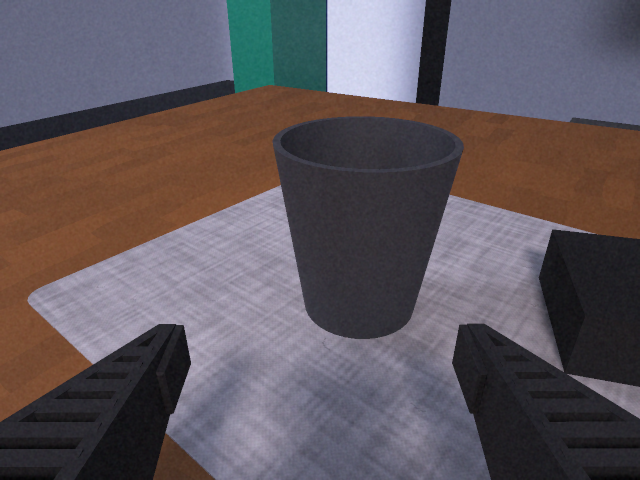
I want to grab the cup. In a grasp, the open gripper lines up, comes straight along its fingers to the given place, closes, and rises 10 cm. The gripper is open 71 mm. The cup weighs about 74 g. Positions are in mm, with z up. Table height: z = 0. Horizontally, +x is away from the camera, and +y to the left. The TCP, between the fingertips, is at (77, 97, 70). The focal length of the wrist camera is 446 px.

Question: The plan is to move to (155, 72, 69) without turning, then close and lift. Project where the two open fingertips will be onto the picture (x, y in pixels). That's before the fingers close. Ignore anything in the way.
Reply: (296, 215) and (466, 215)

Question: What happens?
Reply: It slips out as the fingers close.
